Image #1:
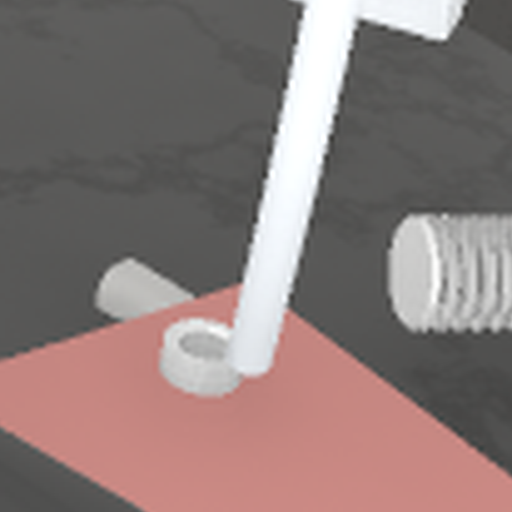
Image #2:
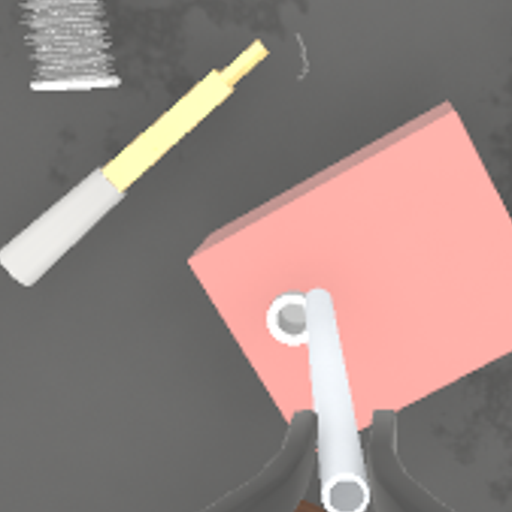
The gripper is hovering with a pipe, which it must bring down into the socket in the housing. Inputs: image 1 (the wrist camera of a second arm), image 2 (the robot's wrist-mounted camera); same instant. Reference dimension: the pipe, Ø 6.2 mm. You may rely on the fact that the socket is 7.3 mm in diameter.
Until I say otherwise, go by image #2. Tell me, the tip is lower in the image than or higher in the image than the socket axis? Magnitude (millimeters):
4 mm higher
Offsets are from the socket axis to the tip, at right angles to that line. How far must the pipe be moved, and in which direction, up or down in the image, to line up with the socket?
4 mm down
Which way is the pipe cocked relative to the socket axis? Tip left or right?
Left
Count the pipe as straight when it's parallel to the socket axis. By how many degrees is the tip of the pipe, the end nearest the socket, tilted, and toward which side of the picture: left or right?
5° to the left
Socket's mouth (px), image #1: [206, 342]
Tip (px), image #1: [248, 360]
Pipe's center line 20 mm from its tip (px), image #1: [278, 237]
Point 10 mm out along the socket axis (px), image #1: [217, 279]
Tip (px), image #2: [318, 302]
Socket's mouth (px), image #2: [292, 320]
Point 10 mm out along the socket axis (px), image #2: [288, 330]
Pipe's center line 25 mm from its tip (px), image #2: [321, 328]
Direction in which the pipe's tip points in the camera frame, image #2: [-0.12, -0.35, 0.93]
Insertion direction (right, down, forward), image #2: [-0.03, -0.36, 0.93]
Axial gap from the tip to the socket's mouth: 1 mm
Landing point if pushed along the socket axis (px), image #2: [318, 300]
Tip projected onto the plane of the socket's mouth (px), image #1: [246, 367]
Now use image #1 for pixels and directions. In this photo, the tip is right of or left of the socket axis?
Right
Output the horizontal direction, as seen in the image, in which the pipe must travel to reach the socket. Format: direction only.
left
